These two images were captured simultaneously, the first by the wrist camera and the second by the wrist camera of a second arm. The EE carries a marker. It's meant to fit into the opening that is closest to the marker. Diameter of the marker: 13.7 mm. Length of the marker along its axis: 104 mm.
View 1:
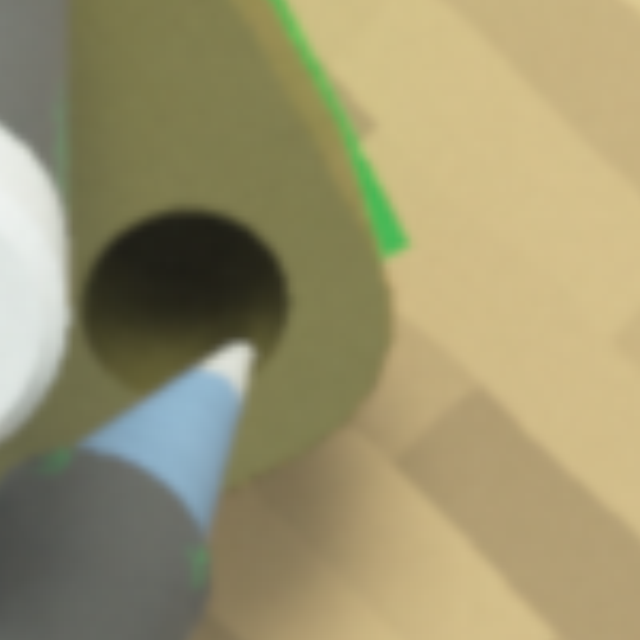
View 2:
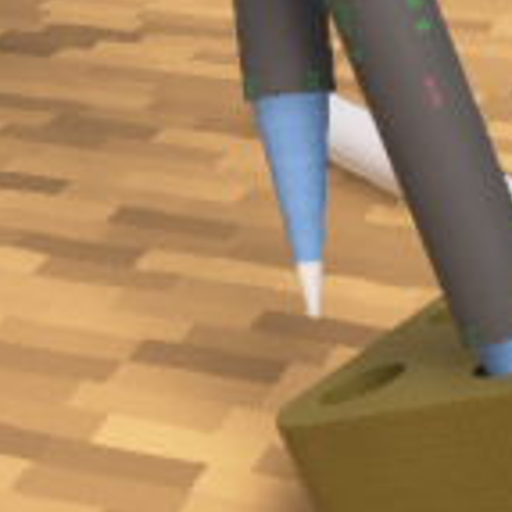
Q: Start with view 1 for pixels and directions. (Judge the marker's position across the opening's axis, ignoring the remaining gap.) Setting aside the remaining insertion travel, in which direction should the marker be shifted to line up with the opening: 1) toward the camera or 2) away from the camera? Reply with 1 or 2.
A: 2

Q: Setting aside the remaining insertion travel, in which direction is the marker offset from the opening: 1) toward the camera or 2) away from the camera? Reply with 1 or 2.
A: 1

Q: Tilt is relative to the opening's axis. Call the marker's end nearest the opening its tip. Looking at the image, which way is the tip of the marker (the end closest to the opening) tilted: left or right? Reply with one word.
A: right

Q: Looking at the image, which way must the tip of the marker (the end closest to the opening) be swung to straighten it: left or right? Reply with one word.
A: left
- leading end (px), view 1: (241, 353)
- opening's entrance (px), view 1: (184, 306)
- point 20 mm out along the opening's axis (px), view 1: (195, 415)
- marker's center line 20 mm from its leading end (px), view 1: (154, 474)
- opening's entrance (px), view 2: (361, 384)
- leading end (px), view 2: (314, 316)
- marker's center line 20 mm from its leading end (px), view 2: (299, 182)
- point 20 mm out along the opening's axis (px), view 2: (311, 263)
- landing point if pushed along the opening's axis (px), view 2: (347, 393)
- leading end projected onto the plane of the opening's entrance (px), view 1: (231, 287)

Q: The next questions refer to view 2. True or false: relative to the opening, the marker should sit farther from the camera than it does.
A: True

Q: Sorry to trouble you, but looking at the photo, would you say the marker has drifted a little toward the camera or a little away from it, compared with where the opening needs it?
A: toward
